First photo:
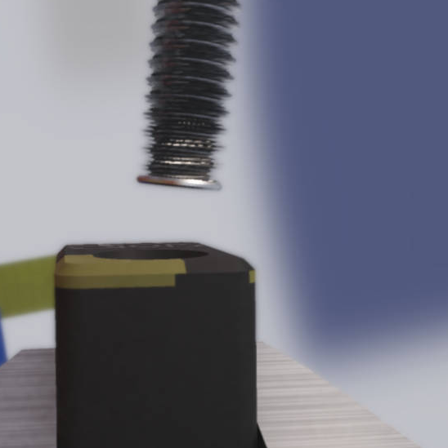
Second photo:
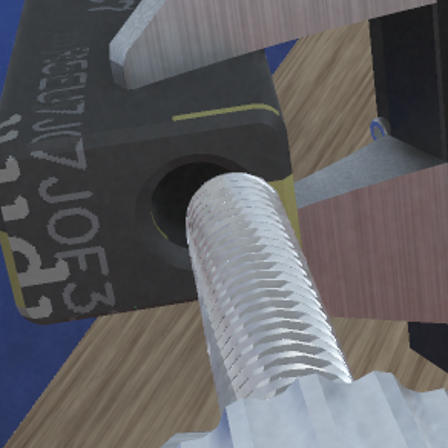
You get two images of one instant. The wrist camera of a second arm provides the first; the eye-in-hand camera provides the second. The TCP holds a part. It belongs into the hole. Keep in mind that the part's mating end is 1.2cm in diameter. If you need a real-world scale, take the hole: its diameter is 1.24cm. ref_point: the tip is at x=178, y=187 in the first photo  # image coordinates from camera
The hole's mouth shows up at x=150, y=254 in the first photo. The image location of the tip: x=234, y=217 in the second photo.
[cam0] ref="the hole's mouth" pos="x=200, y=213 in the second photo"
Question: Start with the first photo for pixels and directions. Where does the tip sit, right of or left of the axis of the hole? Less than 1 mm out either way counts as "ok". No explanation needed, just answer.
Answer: right

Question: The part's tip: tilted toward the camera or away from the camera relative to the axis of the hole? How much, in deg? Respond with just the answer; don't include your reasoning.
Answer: away, 2 degrees

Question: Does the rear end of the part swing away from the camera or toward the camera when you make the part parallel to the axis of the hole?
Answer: away

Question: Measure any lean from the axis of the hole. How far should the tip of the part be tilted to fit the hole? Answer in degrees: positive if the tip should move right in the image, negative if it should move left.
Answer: +7°

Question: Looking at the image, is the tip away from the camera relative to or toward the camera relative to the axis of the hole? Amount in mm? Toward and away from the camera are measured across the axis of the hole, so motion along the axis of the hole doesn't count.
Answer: toward, 4 mm
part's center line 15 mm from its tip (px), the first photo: x=190, y=73
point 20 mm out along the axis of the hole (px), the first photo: x=148, y=109
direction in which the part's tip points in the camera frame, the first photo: [-0.10, 0.99, 0.07]
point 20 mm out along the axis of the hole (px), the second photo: x=209, y=293
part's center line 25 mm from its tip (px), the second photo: x=259, y=303
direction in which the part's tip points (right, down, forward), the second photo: [-0.15, -0.33, 0.93]
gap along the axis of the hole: 9 mm
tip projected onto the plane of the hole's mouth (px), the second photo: x=228, y=184
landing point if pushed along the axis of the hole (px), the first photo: x=179, y=256
